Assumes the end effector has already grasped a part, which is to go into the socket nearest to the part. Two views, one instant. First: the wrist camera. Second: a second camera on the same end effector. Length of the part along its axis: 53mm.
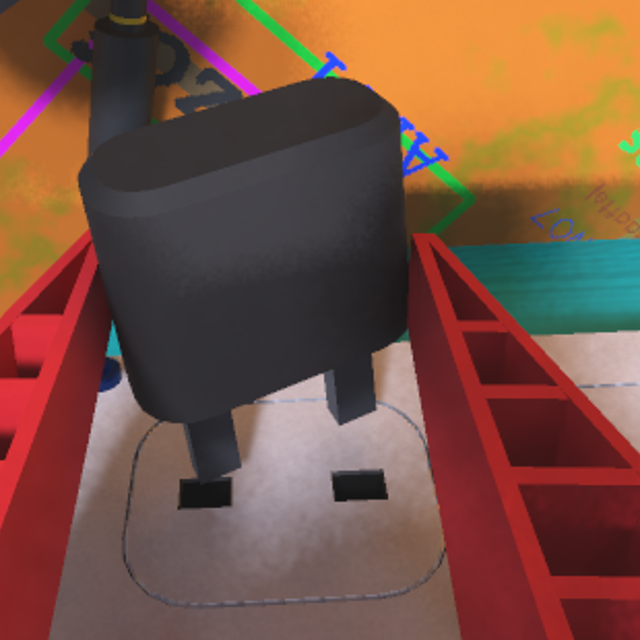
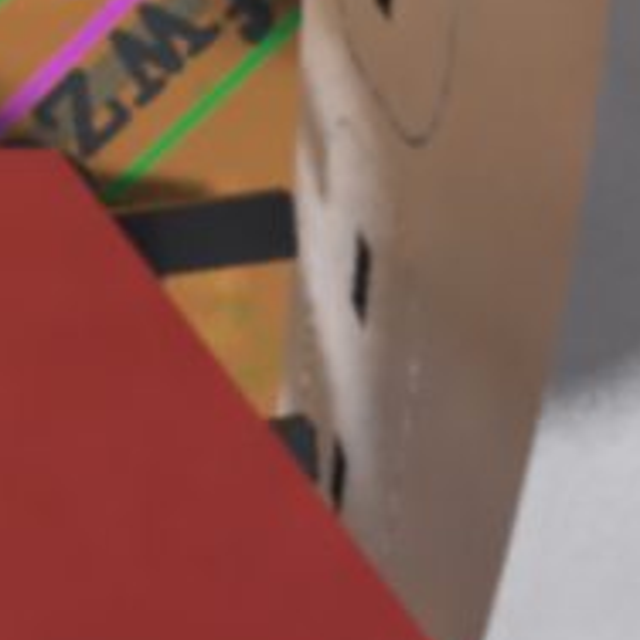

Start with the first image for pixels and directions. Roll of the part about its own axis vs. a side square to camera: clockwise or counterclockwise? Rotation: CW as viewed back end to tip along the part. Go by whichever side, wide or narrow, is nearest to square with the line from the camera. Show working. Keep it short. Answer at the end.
Across its tip, its midline runs from (196, 477) to (370, 403)
Square to the camera, that would run from (191, 454) to (380, 423)
So it's rolled about 17° counterclockwise
=> Counterclockwise
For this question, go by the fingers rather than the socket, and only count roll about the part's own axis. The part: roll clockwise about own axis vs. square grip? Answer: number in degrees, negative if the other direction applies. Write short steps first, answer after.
Across its tip, its midline runs from (196, 477) to (370, 403)
Square in the fingers, that would run from (192, 447) to (381, 431)
So it's rolled about 23° counterclockwise
=> -23
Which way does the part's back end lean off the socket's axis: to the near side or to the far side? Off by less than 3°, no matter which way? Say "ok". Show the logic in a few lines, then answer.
Tip at (286, 439)
50 mm back along its center line: (242, 148)
If it were straight, that would be at (275, 138)
The difference has a component of 7.3 px to the near side
At about 3.67 px/mm, that's 7.3 / 3.67 = 2.0 mm
Its back end leans asin(2.0 / 50) = 2° that way, so its tip points to the far side
=> ok
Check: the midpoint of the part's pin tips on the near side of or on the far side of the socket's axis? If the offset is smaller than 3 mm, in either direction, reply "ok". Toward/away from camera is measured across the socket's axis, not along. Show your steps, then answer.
The first image: tip at (286, 439), socket at (282, 488)
The second image: tip at (305, 337), socket at (349, 383)
Let g be the gap along the axis, d the offset away from the first image's camera, and s the offset to the right in the first image
s ≈ 0.8 mm
In the first image it looks 6.7 mm out along the axis: 0.67 g + 0.75 d = 6.7
In the second image it looks 3.9 mm out along the axis: 0.98 g + 0.18 d - 0.13 s = 3.9
Solving: g = 2.9 mm, d = 6.3 mm
=> Far side
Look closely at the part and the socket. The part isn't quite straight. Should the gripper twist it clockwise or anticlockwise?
clockwise
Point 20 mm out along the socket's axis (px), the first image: (278, 380)
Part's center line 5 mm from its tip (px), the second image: (252, 345)
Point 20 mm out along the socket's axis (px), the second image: (127, 394)
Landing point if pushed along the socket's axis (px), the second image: (336, 336)
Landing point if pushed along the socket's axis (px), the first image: (286, 454)
